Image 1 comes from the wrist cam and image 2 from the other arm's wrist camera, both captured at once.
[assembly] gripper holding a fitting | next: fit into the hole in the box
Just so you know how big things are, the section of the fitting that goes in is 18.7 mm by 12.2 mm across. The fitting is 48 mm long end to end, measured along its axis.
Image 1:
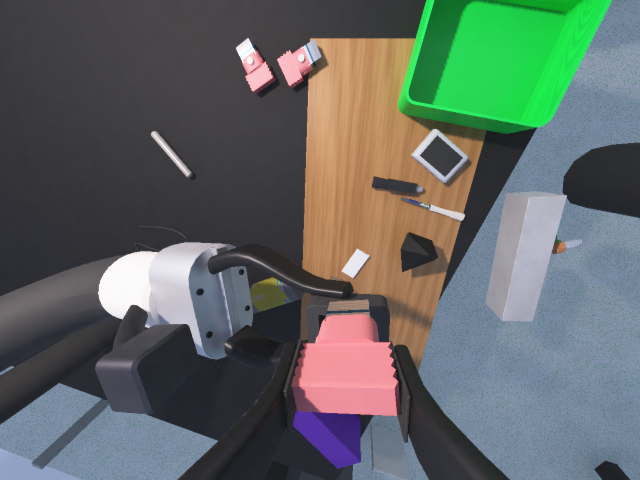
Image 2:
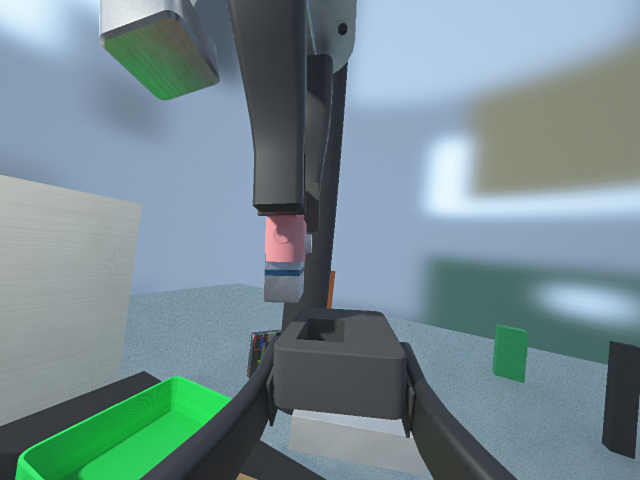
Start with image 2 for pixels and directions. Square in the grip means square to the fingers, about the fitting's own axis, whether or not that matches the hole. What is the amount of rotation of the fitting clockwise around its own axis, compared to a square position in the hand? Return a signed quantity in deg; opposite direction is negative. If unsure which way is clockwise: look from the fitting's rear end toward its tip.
-6
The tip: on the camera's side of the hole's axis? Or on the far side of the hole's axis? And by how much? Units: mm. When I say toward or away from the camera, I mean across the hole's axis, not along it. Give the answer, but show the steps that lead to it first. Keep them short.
Image 2: tip at (285, 297), hole at (323, 328)
Image 1: tip at (350, 311), hole at (337, 327)
Let g be the gap along the axis, d the offset away from image 2's camera, and s the offset to the right in image 2
s ≈ -14.1 mm
In image 2 it looks 11.1 mm out along the axis: 0.94 g + 0.33 d + 0.03 s = 11.1
In image 1 it looks 4.7 mm across the axis (right is positive): 0.94 d + 0.34 s = 4.7
Solving: g = 8.7 mm, d = 10.1 mm
So: 10.1 mm to the far side
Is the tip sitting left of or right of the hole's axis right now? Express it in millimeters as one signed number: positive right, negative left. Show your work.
Tip at (285, 297), hole at (323, 328)
Gap along the axis ≈ 8.6 mm
Pushed straight in, it lands at (285, 319)
Its miss has a component of 38.4 px left
Scale that way ≈ 2.72 px/mm
Offset = 38.4 / 2.72 = 14.1 mm
So: -14.1
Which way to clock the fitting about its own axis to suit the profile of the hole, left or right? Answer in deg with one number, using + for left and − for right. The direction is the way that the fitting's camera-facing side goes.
+6
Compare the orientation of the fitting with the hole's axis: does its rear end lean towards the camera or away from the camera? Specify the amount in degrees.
0 deg
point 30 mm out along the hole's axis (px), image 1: (330, 371)
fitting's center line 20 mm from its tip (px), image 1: (348, 337)
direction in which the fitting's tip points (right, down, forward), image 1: [0.16, -0.25, 0.95]
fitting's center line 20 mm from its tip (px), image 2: (287, 245)
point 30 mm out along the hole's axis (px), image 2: (325, 242)
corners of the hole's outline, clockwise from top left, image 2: (308, 318), (344, 320), (343, 342), (295, 339)
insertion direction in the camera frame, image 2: [-0.03, 1.00, -0.02]
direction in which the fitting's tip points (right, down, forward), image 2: [-0.03, 1.00, -0.02]
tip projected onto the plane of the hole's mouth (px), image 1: (351, 302)
